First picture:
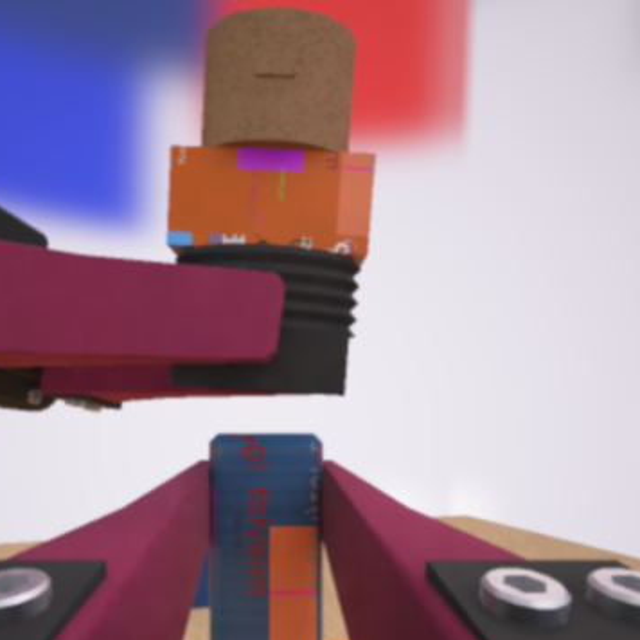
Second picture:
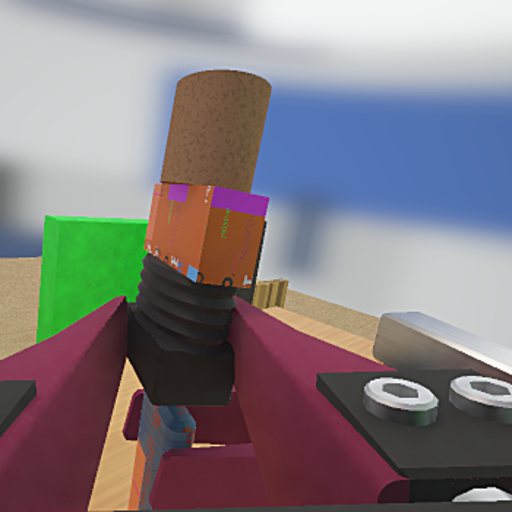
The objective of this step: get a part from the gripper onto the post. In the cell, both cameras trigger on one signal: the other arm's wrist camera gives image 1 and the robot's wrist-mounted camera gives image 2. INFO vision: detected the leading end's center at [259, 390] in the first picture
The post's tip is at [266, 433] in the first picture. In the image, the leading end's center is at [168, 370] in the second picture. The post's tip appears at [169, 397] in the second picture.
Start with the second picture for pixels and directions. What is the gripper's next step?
Swing the part's tail end 4.8 deg toward the viewer, pivoting on its leading end. Turn it 3.1 deg anticlockwise, as seen from its tail end. Shift the part 2 mm to the right and 2 mm away from the viewer. Then push it straight on.

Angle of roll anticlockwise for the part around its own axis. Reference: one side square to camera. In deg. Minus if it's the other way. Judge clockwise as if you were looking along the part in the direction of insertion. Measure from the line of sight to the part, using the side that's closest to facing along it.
22.9

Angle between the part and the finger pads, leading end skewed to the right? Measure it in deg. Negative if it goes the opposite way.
-11.6

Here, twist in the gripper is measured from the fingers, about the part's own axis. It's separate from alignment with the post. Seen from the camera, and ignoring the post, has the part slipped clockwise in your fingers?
No

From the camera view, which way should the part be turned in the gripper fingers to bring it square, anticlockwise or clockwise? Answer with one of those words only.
clockwise
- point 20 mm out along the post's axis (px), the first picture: [266, 342]
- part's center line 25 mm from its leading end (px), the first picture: [266, 277]
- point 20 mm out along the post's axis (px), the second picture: [180, 332]
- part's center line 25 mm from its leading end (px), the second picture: [185, 281]
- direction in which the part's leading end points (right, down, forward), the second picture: [-0.18, 0.97, 0.15]
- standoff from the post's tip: 9 mm
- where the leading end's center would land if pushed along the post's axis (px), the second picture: [163, 401]
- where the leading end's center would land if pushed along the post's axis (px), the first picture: [259, 432]
